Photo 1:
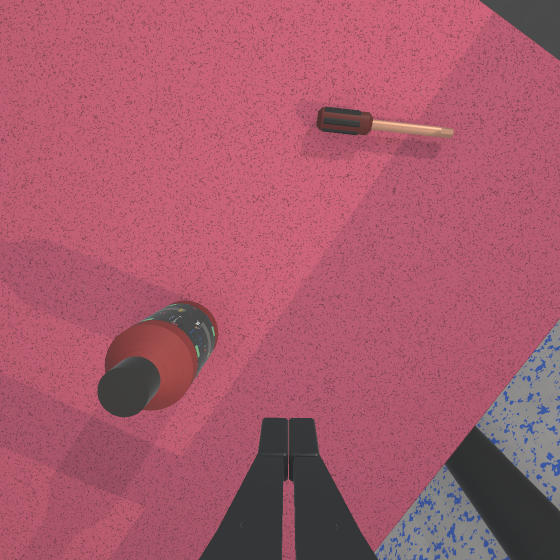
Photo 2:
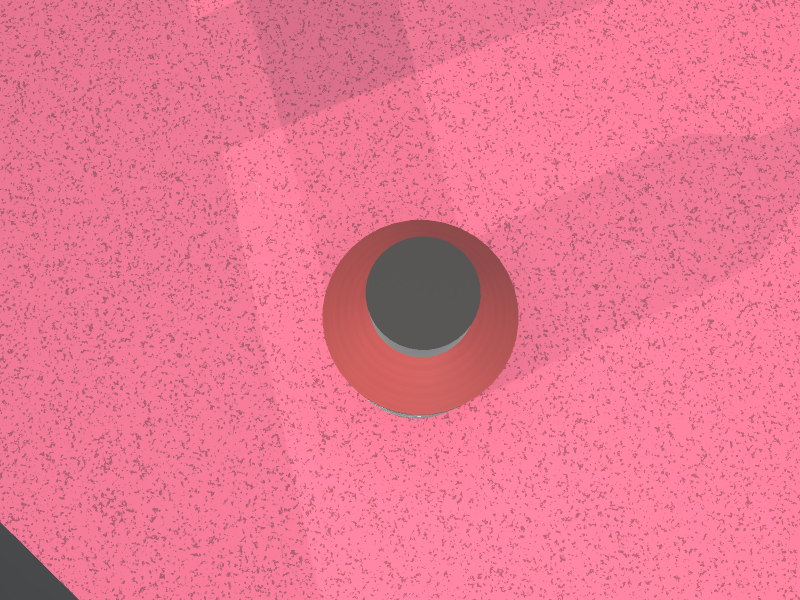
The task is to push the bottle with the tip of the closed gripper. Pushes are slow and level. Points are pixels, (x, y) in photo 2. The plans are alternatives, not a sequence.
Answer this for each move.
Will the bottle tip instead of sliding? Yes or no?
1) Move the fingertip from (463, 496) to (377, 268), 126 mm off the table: Yes
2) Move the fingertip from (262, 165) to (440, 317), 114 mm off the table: Yes
